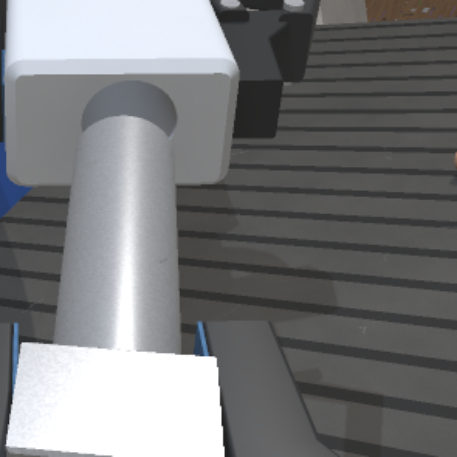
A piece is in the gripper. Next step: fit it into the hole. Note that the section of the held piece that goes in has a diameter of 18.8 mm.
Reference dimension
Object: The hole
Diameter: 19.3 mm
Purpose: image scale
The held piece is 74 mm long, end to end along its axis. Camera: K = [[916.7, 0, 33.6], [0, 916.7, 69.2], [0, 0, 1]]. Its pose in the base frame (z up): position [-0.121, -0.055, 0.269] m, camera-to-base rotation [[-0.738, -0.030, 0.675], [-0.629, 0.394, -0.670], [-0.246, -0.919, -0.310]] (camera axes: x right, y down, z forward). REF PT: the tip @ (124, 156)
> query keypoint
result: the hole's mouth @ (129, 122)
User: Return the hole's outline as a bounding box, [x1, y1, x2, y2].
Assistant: [81, 80, 177, 161]
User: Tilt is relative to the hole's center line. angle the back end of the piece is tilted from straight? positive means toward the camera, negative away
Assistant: -1.6°
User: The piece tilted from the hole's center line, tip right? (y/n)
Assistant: yes
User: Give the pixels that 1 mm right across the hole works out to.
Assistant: 5.0
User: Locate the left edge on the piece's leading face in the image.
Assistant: (75, 161)
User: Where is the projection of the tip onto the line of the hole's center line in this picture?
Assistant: (135, 153)
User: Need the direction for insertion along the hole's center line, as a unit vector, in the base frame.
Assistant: [0.61, -0.77, 0.17]
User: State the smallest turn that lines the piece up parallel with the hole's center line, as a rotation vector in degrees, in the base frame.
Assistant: [0, 2, 7]
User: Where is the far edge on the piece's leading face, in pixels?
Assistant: (131, 194)
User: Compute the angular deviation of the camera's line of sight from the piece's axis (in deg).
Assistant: 37.1°
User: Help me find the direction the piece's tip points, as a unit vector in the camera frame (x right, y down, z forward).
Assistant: [0.11, -0.53, 0.84]
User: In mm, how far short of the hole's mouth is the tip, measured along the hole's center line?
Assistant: 11 mm
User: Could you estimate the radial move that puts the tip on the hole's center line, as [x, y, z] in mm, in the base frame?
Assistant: [-1.7, -1.3, 0.1]
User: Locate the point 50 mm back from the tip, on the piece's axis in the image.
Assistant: (116, 366)
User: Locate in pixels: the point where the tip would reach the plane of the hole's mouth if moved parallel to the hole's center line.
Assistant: (118, 124)
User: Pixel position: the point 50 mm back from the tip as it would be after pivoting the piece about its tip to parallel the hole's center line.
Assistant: (158, 355)
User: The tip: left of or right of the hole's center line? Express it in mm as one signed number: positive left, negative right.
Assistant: 2
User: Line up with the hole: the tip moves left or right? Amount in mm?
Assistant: right, 2 mm
